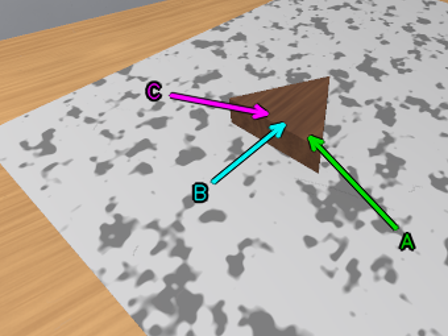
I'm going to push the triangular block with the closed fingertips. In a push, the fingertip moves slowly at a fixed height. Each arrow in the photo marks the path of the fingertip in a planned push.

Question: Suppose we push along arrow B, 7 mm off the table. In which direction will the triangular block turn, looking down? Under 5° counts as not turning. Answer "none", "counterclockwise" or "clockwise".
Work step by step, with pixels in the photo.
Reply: The push goes from (213, 181) to (282, 125).
In the photo, it goes mostly right.
The center of mass is at (292, 117).
The push's line passes through the center of mass.
Pushing right, through the center of mass, slides it with almost no turn.
Answer: none
